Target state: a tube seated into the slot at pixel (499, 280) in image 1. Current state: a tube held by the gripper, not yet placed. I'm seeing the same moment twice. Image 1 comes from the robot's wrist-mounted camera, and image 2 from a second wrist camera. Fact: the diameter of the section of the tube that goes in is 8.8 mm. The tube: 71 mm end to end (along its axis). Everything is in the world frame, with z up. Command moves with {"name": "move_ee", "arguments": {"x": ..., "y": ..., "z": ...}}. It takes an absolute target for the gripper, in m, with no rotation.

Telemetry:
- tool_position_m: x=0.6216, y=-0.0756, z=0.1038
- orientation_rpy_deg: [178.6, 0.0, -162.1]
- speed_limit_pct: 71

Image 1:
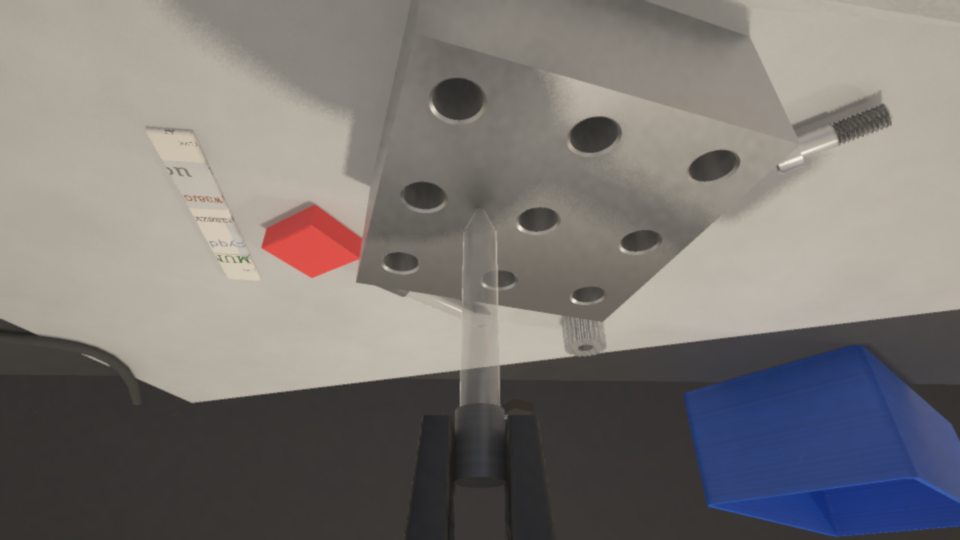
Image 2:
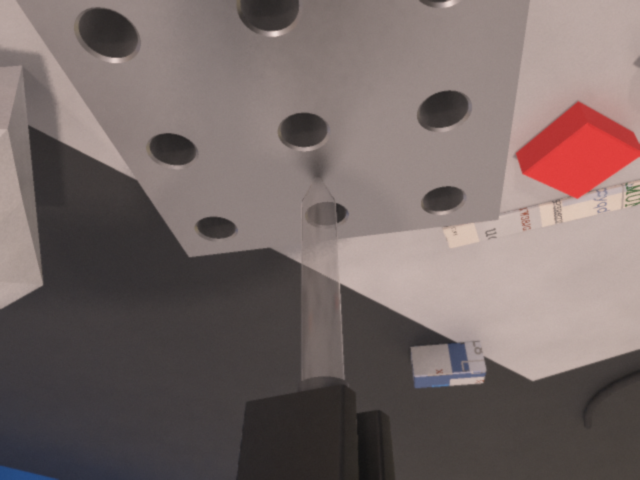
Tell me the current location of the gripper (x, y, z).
x=0.6216, y=-0.0756, z=0.1038
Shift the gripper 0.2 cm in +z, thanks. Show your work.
Now at x=0.6216, y=-0.0756, z=0.1038
Move by x=0.0000, y=0.0000, z=0.0020
x: 0.6216 + 0.0000 = 0.6216
y: -0.0756 + 0.0000 = -0.0756
z: 0.1038 + 0.0020 = 0.1058
So: {"name": "move_ee", "arguments": {"x": 0.6216, "y": -0.0756, "z": 0.1058}}
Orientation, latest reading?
[178.6, 0.0, -162.1]
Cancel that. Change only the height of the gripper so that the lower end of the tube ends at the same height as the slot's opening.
{"name": "move_ee", "arguments": {"x": 0.6216, "y": -0.0756, "z": 0.1037}}
